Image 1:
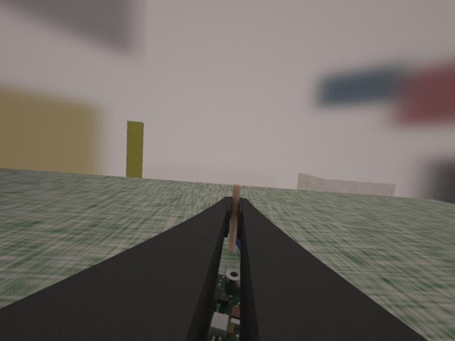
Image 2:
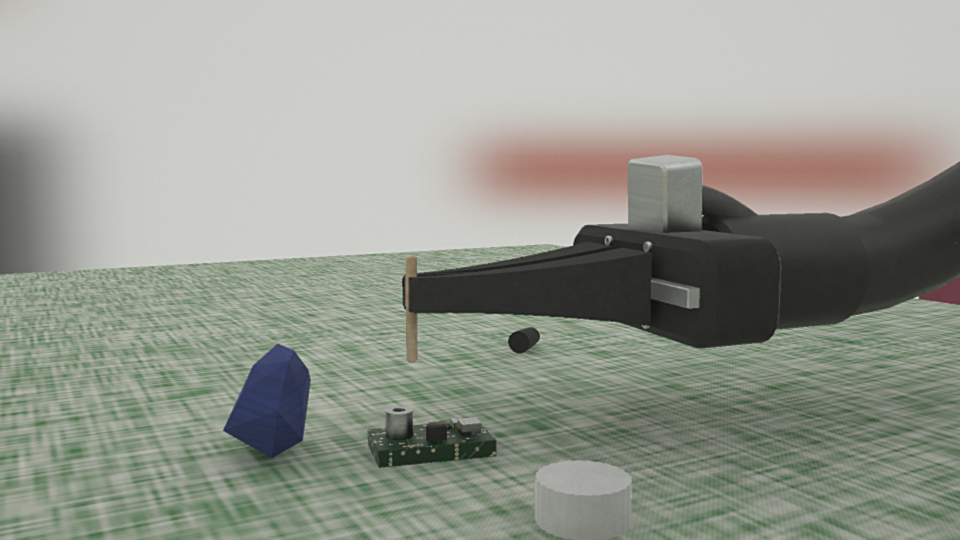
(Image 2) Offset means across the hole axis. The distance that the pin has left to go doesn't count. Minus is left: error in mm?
5.9 mm
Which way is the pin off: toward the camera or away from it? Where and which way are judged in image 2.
Toward the camera, 2.0 mm.
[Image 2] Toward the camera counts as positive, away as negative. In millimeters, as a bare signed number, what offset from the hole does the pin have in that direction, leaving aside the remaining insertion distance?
2.0
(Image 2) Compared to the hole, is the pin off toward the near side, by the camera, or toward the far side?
Toward the near side, 2.0 mm.
